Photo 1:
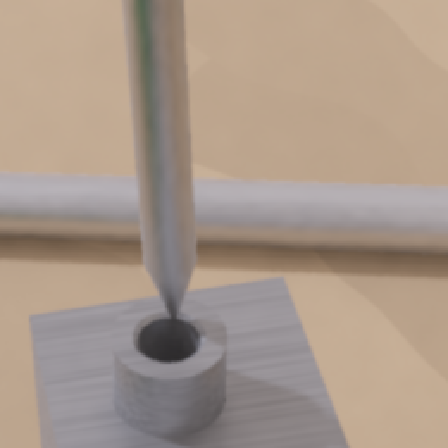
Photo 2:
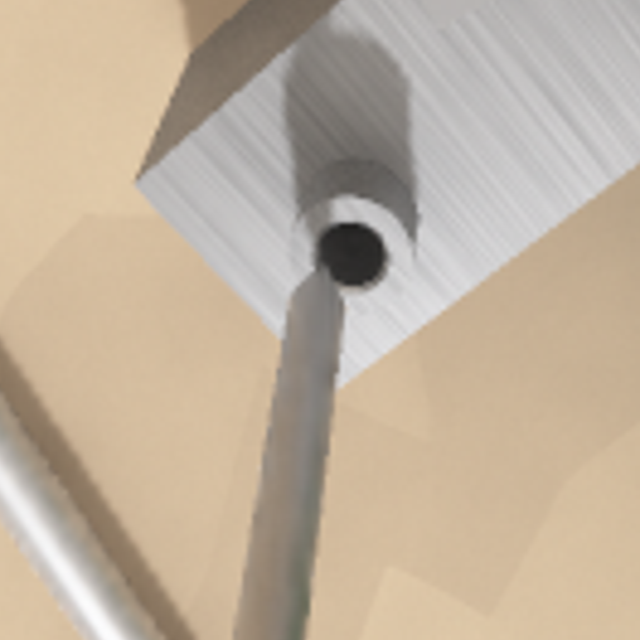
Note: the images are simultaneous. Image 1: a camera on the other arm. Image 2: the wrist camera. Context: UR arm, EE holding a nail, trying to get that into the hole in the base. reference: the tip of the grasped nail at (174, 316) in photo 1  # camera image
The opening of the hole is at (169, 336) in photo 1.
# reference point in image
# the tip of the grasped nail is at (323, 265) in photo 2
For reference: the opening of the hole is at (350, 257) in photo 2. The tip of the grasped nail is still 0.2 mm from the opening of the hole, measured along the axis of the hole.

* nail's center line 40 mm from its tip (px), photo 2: (281, 555)
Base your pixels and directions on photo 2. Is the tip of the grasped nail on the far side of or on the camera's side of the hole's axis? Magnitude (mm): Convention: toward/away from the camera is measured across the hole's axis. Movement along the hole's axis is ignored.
far side, 1 mm
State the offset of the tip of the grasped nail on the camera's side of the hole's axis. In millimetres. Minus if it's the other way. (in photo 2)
-1
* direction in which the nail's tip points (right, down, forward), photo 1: [0.13, 0.68, 0.72]
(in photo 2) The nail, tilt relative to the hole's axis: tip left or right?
left
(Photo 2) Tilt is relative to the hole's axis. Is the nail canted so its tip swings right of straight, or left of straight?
Left
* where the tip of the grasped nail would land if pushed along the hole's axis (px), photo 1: (174, 317)
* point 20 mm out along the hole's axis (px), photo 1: (169, 160)
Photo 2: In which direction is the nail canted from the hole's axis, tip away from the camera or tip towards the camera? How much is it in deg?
towards, 2°
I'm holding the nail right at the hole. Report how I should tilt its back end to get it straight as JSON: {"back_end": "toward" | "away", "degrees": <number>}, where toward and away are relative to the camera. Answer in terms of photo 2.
{"back_end": "toward", "degrees": 2}
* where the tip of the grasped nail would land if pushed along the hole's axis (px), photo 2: (323, 264)
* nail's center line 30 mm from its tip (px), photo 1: (155, 36)
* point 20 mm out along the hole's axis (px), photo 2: (327, 375)
